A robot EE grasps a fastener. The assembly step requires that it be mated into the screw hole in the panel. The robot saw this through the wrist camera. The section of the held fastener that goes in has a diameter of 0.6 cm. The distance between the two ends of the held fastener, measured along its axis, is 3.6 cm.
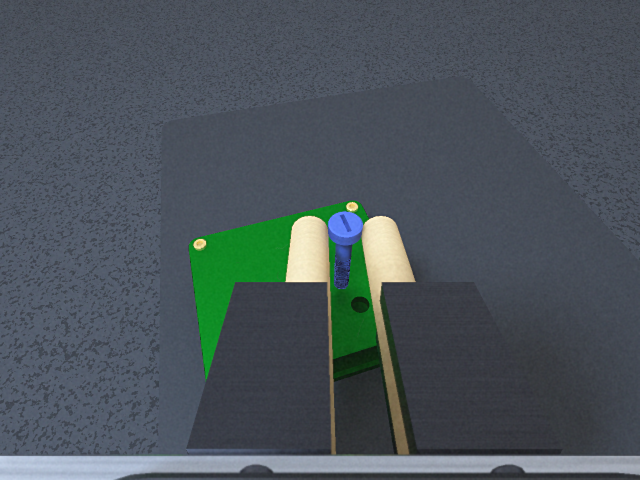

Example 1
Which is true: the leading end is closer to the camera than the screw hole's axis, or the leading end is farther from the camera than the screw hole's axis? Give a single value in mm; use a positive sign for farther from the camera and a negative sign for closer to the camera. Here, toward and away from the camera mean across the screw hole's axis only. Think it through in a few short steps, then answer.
Leading end at (341, 283), screw hole at (360, 304)
Gap along the axis ≈ 5.0 mm
Pushed straight in, it lands at (340, 289)
Its miss has a component of 12.6 px farther from the camera
Scale that way ≈ 2.17 px/mm
Offset = 12.6 / 2.17 = 5.8 mm
Answer: 5.8
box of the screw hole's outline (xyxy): [350, 296, 369, 312]
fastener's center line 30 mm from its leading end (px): (344, 234)
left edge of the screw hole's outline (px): (350, 303)
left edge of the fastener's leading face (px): (333, 282)
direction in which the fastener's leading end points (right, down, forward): [0.00, 0.64, 0.77]
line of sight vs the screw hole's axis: 29°
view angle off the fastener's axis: 34°
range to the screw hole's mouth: 15.7 cm
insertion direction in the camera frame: [0.02, 0.62, 0.78]
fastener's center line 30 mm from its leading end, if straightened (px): (343, 235)
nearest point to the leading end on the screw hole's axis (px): (361, 298)
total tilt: 2°
